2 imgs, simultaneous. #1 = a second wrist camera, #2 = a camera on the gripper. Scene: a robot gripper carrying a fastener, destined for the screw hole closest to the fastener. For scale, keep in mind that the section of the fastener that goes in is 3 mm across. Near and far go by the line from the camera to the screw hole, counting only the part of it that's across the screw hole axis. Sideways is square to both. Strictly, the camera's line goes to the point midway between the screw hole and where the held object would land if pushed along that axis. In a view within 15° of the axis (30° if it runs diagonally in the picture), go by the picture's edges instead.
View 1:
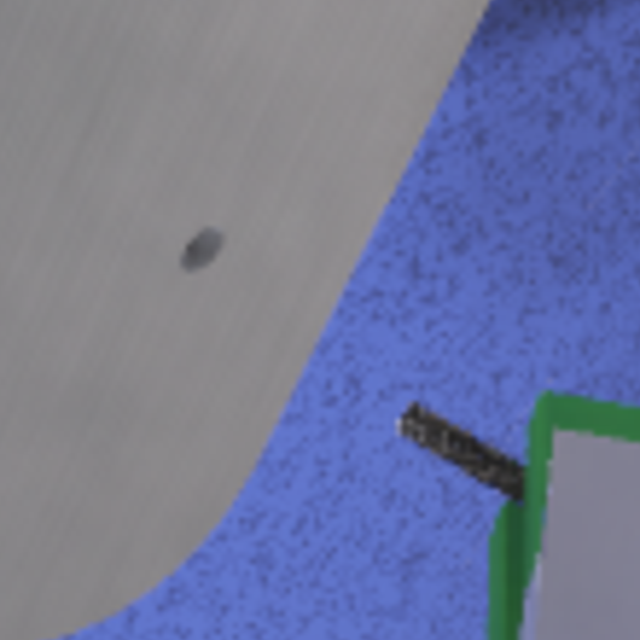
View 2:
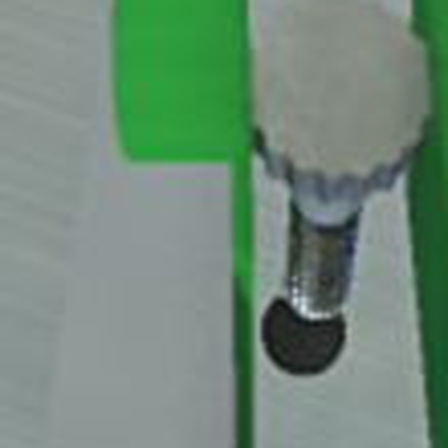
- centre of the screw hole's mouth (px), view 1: (202, 249)
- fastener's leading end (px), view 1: (406, 416)
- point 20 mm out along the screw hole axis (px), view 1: (373, 399)
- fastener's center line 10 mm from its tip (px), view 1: (518, 482)
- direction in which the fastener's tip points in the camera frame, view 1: [-0.86, -0.47, 0.22]
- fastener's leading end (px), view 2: (317, 285)
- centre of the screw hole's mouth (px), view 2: (303, 330)
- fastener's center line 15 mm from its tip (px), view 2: (329, 169)
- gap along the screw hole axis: 22.8 mm
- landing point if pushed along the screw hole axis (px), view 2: (302, 312)
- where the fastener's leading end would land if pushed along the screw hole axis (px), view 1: (211, 245)
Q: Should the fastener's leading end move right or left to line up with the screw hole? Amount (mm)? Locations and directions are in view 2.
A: 0.0 mm
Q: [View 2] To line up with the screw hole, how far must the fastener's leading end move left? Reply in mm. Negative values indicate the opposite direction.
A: 0.0
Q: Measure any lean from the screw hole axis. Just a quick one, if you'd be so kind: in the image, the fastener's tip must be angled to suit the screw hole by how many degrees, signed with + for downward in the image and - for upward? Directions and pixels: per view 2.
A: -14°
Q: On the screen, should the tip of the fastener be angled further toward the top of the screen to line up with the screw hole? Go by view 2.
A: Yes
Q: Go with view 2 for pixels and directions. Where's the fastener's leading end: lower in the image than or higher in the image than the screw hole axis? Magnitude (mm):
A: 0.9 mm higher
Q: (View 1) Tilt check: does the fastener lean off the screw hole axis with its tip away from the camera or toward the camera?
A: toward
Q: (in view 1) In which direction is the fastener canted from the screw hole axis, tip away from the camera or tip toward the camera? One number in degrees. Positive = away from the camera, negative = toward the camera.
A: -9
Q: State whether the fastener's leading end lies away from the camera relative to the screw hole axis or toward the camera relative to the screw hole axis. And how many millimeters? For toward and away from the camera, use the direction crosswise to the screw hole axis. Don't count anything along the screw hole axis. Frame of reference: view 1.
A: 0.5 mm away
